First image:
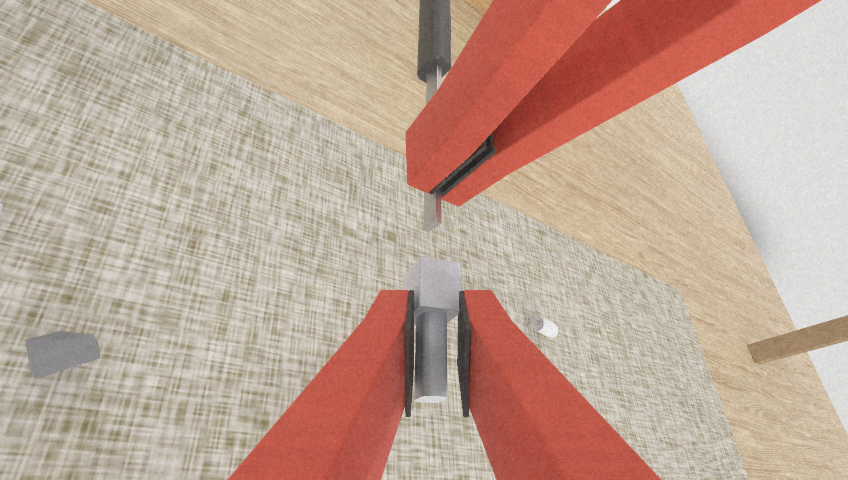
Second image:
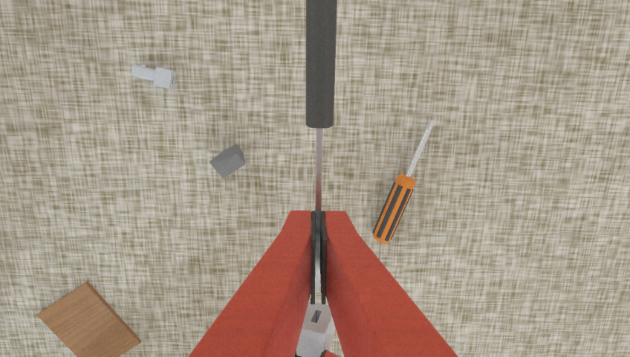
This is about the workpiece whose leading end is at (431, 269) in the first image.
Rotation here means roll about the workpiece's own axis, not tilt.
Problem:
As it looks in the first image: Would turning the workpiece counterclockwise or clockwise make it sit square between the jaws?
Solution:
counterclockwise
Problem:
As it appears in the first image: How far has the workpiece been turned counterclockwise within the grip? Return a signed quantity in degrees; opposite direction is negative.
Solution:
-19.0
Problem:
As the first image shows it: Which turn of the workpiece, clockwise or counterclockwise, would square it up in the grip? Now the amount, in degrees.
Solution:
counterclockwise, 19.0°
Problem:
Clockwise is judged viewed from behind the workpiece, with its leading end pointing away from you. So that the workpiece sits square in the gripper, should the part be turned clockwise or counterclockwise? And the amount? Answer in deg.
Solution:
counterclockwise, 19.0°
